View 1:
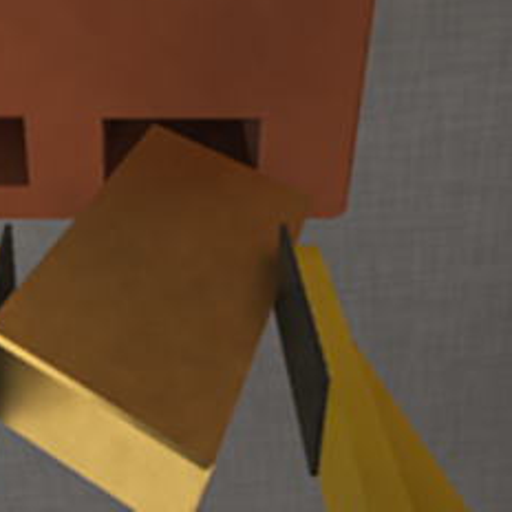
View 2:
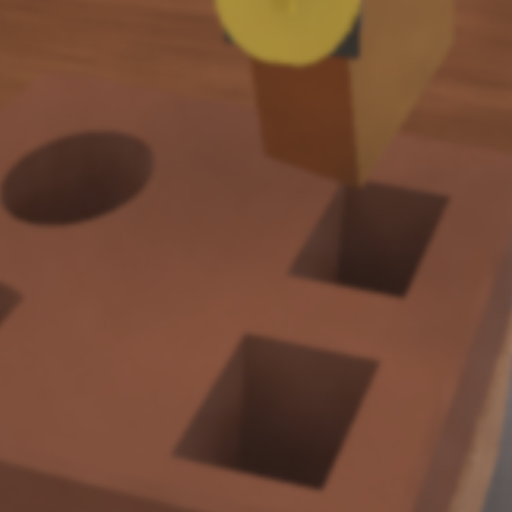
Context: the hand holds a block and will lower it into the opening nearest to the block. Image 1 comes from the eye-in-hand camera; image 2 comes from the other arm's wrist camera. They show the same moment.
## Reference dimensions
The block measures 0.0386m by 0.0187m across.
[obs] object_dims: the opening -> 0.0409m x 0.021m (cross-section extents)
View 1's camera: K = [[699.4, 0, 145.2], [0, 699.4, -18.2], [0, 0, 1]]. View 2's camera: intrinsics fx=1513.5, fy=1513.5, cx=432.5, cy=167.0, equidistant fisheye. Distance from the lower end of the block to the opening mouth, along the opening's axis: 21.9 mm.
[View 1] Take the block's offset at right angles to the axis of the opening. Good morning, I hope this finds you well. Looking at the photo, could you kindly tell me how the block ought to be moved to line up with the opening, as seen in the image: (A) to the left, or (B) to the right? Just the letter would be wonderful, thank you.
A

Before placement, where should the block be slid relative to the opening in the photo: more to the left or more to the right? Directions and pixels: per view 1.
It should be slid more to the left.

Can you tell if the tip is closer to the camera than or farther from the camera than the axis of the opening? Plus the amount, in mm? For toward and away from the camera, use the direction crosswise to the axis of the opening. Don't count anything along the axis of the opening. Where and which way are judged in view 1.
Closer, 5.0 mm

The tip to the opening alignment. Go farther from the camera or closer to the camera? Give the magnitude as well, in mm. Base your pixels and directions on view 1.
Farther, 5.0 mm

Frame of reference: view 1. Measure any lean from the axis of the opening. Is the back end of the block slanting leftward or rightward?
It slants leftward.

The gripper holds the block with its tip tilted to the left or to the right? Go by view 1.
The tip is tilted to the right.

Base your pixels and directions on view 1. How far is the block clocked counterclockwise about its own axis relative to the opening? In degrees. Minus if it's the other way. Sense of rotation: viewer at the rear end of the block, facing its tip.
-12

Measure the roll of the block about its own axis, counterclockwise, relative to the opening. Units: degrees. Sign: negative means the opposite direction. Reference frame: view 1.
-12

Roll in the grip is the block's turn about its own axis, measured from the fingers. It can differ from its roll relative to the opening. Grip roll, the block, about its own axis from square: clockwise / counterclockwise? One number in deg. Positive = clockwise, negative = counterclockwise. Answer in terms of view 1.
+12

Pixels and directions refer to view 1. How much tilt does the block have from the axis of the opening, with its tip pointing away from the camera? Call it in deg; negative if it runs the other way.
+5

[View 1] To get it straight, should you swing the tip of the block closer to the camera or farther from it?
closer
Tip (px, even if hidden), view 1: [221, 188]
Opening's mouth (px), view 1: [180, 152]
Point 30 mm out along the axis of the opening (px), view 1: [187, 234]
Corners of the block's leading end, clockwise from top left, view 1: [157, 125], [310, 196], [287, 253], [142, 181]
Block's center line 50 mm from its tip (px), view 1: [123, 358]
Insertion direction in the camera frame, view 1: [0.00, -0.39, 0.92]
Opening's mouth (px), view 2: [372, 233]
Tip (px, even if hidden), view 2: [362, 100]
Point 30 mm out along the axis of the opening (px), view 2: [388, 81]
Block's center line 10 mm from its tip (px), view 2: [359, 61]
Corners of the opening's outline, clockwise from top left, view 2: [345, 176], [451, 196], [404, 299], [284, 275]
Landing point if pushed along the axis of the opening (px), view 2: [352, 207]
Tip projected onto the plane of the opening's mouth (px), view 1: [213, 133]

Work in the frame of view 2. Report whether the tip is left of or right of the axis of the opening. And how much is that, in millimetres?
Left, 4.2 mm

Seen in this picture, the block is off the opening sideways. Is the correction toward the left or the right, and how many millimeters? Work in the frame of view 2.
Toward the right, 4.2 mm
